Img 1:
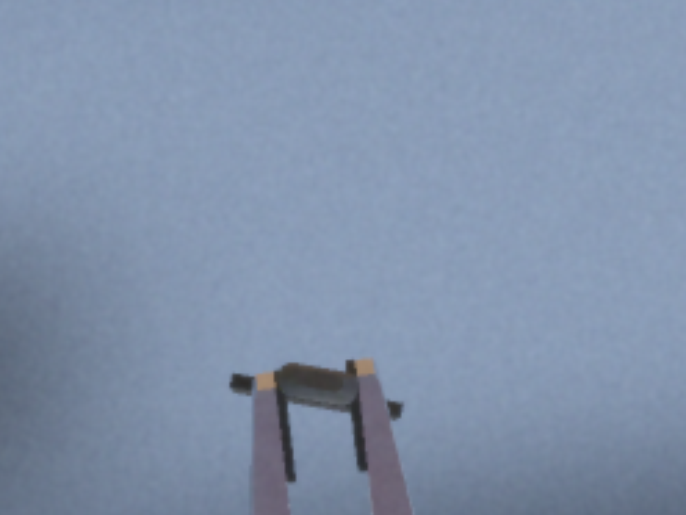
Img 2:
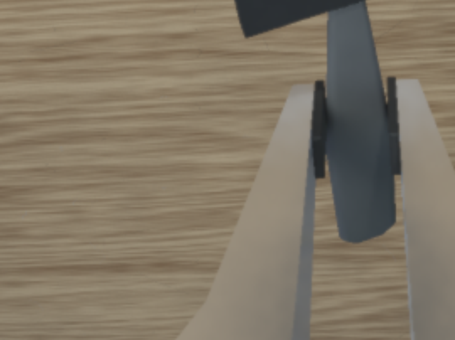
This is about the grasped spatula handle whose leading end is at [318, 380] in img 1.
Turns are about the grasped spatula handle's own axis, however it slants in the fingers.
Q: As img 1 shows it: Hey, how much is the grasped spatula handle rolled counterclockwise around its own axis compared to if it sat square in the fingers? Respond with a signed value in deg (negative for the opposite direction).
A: -18.5
